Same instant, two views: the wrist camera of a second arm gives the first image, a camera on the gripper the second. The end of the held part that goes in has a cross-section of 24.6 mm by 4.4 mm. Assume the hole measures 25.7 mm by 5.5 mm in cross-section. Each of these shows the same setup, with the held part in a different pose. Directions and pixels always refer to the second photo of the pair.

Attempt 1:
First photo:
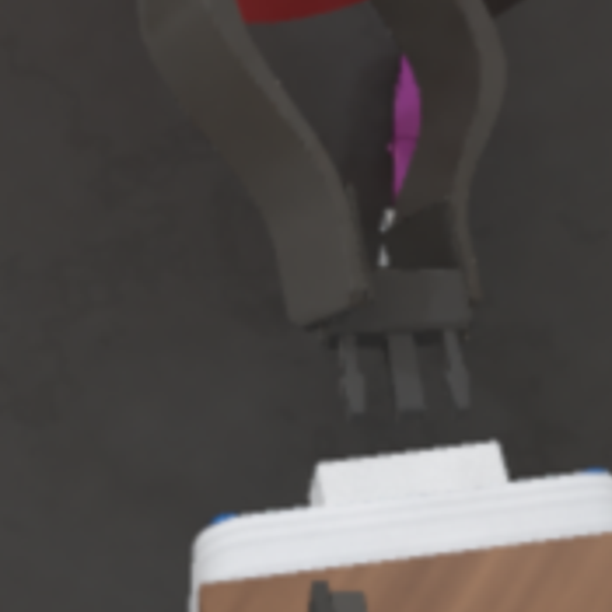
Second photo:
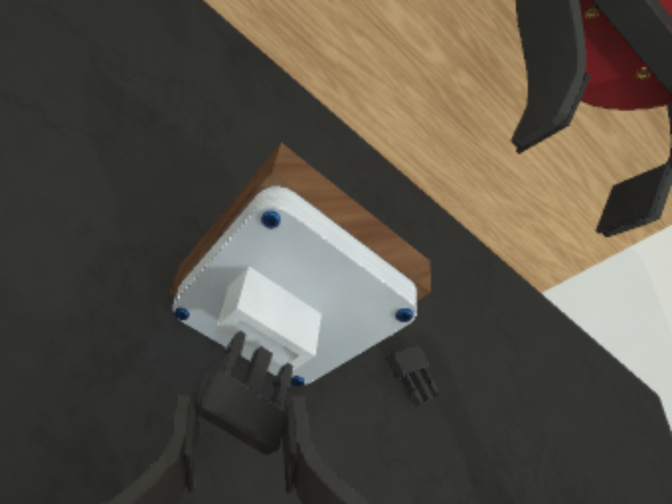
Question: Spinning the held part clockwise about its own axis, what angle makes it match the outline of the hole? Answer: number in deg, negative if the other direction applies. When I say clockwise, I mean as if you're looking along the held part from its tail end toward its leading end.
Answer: 1

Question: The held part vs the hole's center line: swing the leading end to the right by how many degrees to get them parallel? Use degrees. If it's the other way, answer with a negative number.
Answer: -6

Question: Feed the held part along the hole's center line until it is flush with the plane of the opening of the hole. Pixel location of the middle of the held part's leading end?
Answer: (268, 331)

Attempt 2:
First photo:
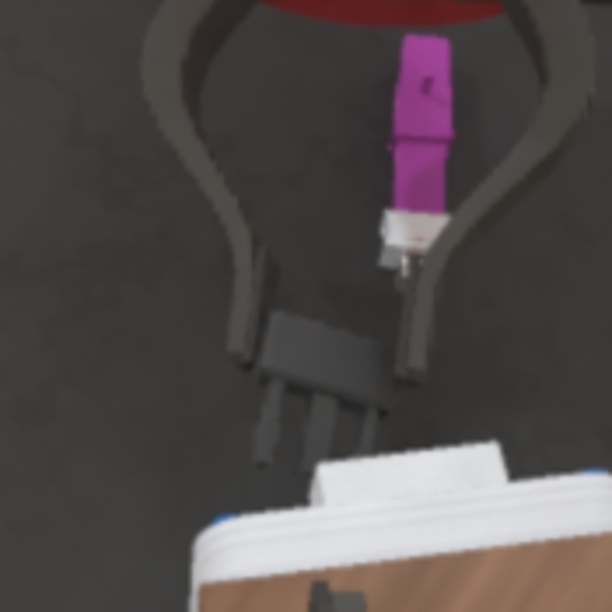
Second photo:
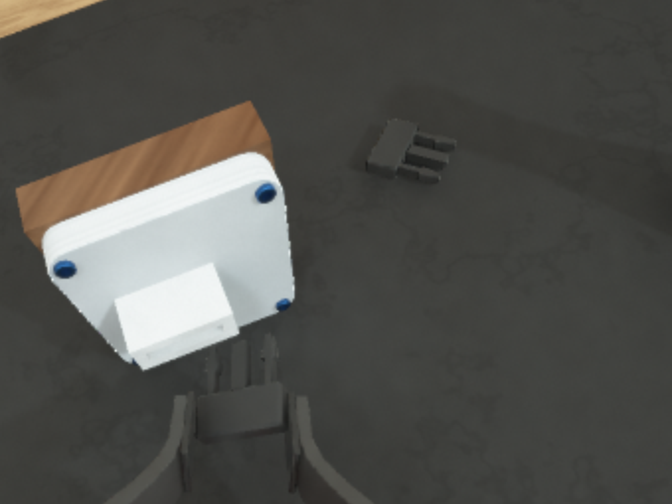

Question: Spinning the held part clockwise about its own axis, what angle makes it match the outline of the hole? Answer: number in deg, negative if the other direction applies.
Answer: 15

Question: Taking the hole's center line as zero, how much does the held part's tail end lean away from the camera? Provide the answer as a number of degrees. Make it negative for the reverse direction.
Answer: -4

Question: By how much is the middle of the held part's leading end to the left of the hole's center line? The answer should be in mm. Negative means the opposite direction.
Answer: -16.5

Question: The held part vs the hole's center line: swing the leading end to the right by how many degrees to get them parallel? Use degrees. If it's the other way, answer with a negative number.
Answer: -19

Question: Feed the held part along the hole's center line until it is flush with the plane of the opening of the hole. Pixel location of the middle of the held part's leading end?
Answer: (238, 334)

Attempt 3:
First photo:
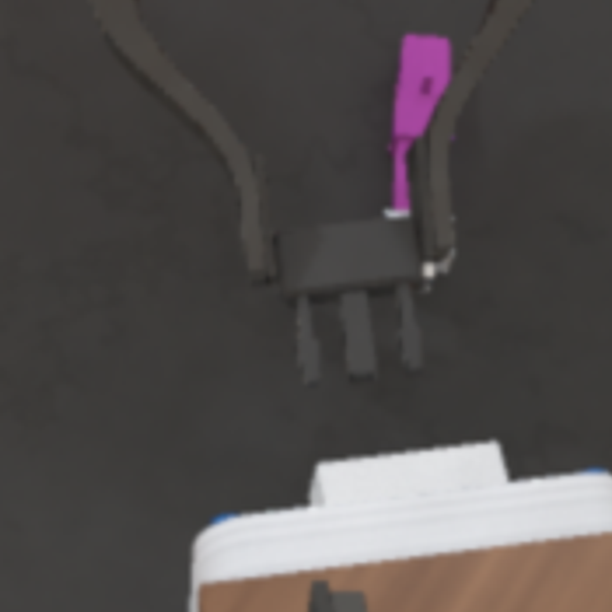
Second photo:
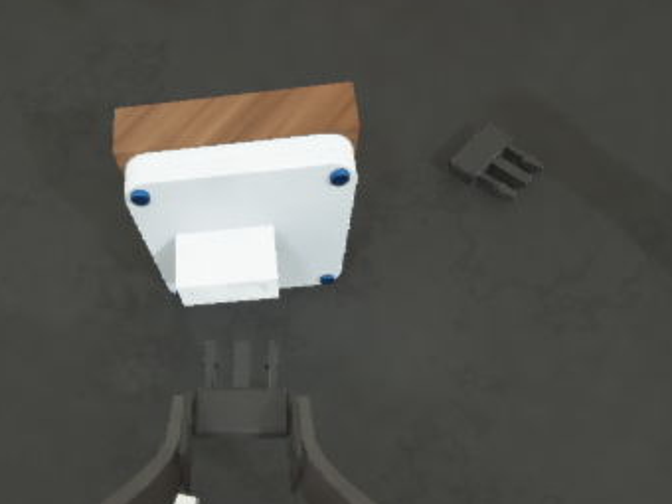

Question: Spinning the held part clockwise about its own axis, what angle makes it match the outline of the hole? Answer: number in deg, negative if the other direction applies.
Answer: -6

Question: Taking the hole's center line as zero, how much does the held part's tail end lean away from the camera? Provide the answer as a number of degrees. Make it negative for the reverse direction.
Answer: -9

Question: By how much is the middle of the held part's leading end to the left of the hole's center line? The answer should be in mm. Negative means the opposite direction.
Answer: -3.4

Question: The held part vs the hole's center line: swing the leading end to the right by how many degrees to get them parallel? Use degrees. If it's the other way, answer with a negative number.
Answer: -3

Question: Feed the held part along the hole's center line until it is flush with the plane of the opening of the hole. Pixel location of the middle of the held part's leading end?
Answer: (238, 289)

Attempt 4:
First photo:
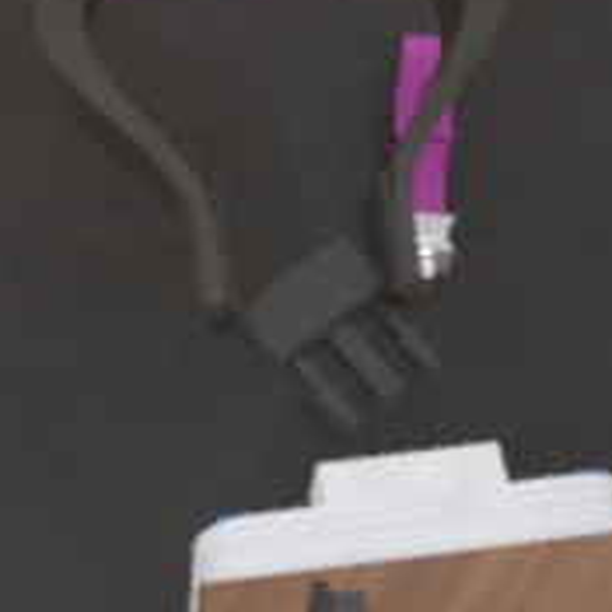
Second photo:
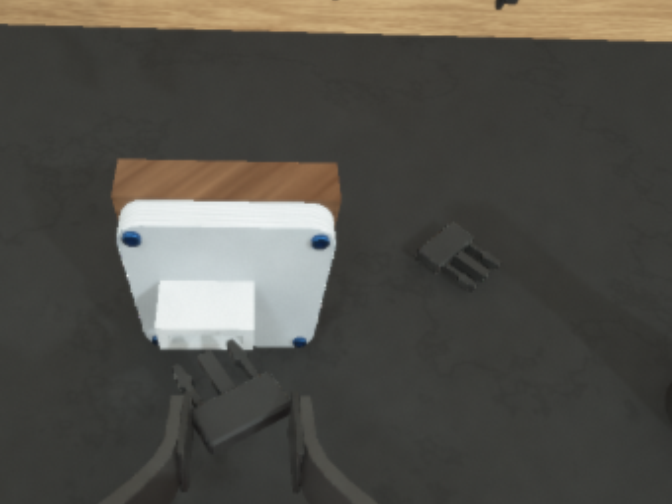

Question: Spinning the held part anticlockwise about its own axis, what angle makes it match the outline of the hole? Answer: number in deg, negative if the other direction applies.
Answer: 0

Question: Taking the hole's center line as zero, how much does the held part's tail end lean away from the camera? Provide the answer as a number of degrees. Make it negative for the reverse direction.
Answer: -11

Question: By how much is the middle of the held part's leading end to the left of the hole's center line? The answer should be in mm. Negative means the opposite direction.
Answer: 0.5

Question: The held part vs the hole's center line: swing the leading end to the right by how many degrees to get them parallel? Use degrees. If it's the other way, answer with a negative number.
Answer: 30

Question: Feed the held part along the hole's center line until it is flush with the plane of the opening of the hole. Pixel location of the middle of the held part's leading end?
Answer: (205, 328)

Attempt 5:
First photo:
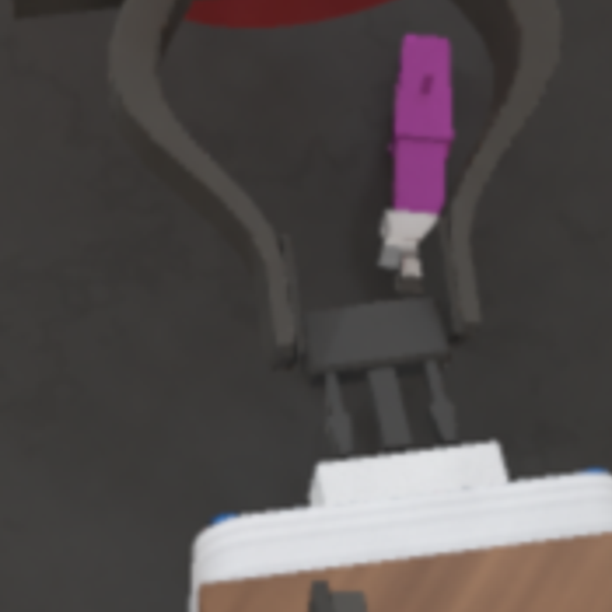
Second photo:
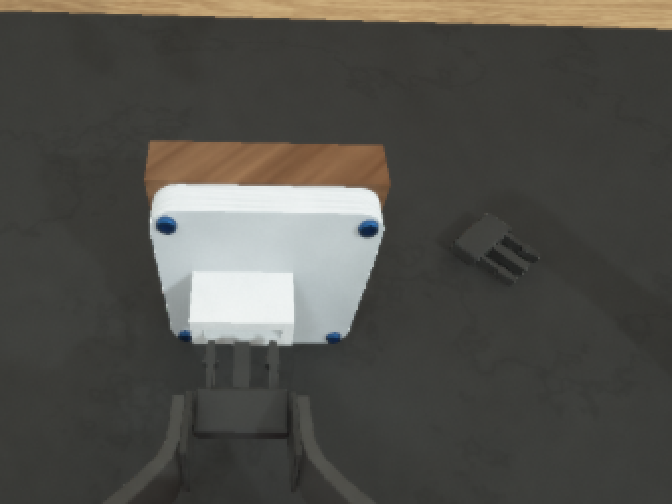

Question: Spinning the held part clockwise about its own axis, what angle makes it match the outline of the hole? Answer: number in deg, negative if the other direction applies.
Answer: 0

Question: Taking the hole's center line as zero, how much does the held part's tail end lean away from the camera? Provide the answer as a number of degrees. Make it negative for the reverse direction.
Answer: 0

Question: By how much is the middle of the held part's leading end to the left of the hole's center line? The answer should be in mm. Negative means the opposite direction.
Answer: 0.0

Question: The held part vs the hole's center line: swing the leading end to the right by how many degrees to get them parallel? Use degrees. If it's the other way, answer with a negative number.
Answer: 0

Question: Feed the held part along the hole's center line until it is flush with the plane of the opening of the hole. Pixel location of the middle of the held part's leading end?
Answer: (242, 334)

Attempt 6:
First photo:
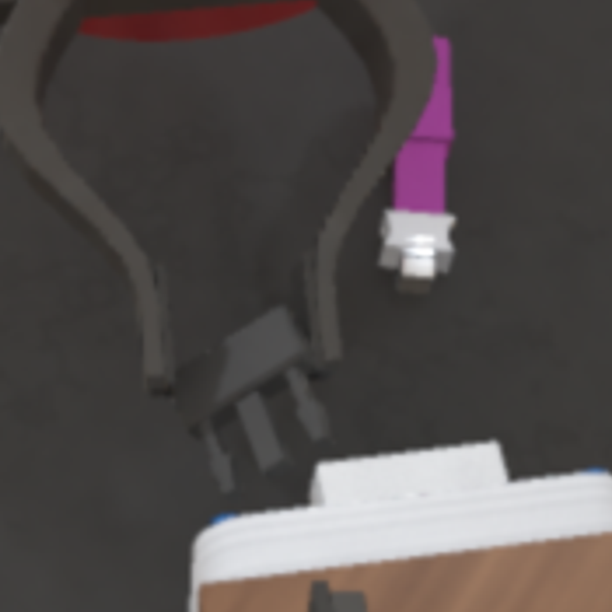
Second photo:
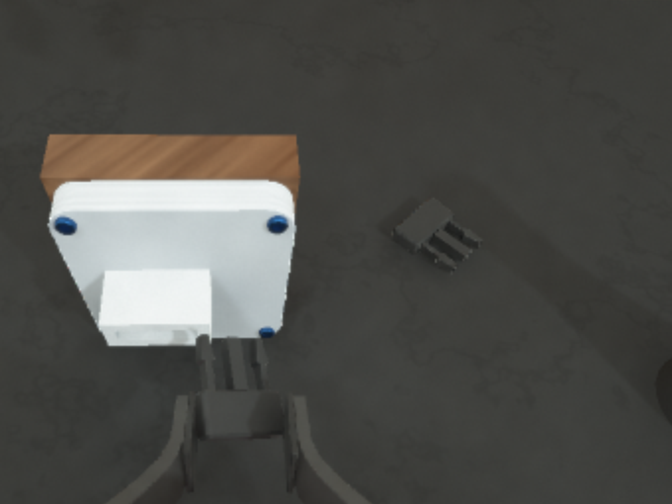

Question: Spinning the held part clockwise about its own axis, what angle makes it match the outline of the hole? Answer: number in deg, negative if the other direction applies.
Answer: -31

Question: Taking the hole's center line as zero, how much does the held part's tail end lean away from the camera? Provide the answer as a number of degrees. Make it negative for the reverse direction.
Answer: 9

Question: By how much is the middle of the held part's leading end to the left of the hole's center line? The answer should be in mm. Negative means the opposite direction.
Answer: -22.8

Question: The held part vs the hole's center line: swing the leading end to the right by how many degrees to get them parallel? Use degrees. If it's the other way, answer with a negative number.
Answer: 8

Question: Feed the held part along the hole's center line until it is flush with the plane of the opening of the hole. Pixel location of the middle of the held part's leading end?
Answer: (229, 332)
